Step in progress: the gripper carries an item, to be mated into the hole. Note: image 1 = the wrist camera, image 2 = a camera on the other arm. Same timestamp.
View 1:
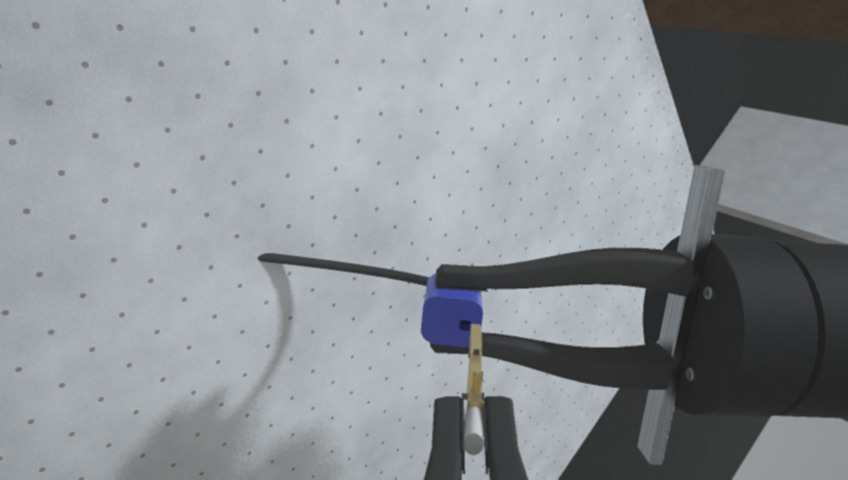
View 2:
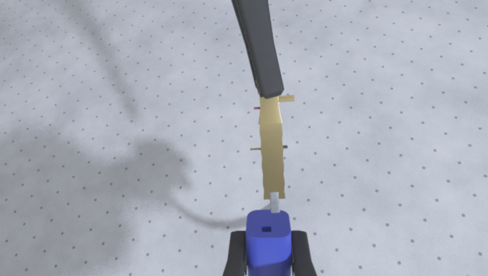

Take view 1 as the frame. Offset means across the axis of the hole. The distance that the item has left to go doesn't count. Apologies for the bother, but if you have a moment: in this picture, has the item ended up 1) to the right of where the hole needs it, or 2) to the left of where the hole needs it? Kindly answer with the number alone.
1
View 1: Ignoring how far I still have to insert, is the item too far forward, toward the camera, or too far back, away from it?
It's too far forward.
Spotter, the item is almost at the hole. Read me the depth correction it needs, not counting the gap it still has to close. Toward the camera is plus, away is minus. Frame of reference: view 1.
-3.2 mm
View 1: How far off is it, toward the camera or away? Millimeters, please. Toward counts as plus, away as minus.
+3.2 mm
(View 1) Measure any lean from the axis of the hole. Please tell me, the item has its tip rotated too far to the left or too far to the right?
Too far to the right.
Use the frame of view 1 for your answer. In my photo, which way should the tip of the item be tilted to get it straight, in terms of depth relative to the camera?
Away from the camera
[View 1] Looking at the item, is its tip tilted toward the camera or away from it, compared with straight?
toward
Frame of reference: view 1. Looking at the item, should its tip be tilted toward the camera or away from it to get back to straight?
away
